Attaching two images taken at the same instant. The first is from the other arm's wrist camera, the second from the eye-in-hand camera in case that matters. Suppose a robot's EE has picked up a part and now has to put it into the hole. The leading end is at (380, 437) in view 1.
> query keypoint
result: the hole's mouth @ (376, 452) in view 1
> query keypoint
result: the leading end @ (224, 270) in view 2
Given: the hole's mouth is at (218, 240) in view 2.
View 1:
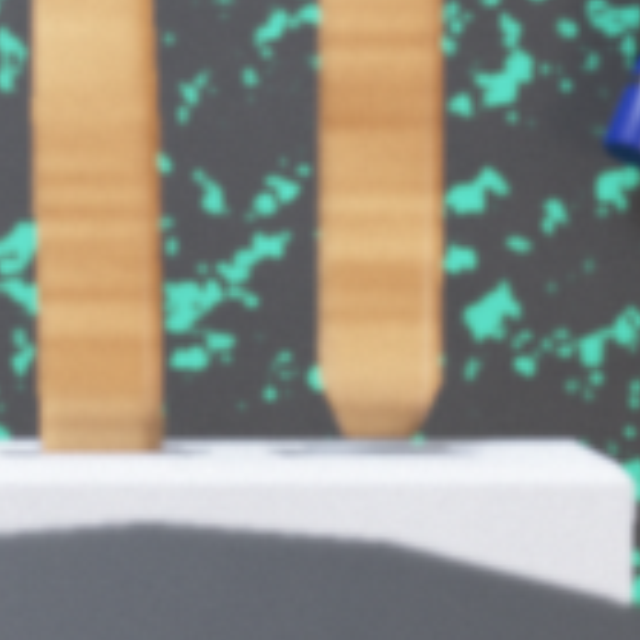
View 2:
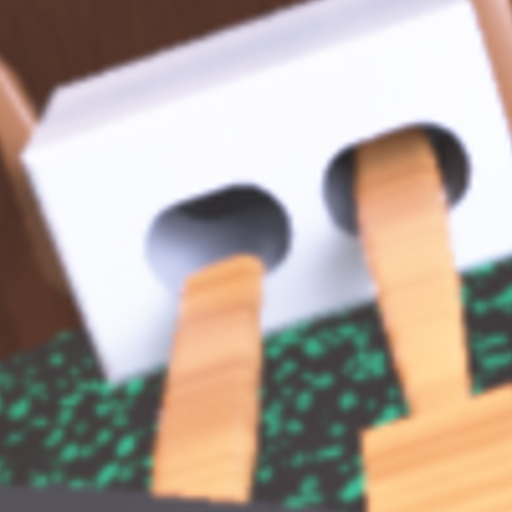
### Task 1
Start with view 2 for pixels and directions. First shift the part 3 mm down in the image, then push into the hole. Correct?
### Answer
No. That move goes the wrong way. Move the part 3 mm up in the image. Then push it straight in.
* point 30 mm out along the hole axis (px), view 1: (377, 7)
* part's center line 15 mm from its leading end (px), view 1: (380, 222)
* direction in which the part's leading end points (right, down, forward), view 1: [0.00, 0.99, 0.17]
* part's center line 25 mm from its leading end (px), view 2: (217, 338)
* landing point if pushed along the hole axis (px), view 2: (224, 268)
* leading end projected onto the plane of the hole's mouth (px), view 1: (380, 450)
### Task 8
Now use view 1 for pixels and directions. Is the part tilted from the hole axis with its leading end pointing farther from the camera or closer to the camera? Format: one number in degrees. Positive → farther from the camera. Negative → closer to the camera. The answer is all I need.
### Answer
0
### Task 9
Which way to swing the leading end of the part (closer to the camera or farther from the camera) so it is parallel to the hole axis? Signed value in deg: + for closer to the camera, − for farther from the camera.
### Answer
0
